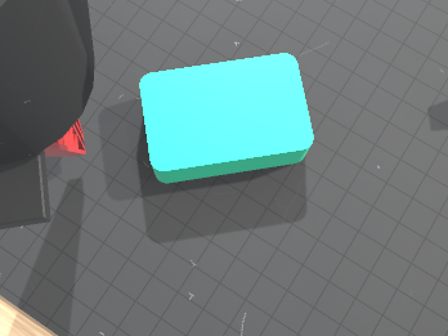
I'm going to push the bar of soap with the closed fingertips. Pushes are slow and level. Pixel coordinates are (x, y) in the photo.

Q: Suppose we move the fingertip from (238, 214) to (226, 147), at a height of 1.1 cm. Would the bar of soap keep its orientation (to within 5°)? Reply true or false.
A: true
